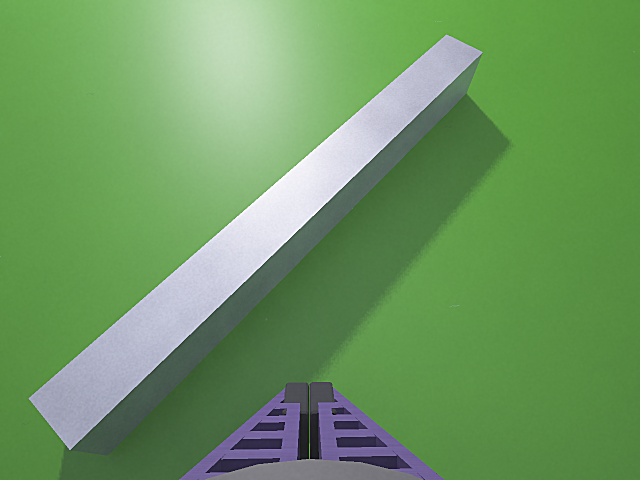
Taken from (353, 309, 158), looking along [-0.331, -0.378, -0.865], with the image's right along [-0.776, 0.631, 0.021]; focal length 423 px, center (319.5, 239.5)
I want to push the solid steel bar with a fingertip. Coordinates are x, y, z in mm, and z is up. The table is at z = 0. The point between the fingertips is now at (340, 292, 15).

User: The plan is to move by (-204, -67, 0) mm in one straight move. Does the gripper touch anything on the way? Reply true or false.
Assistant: false
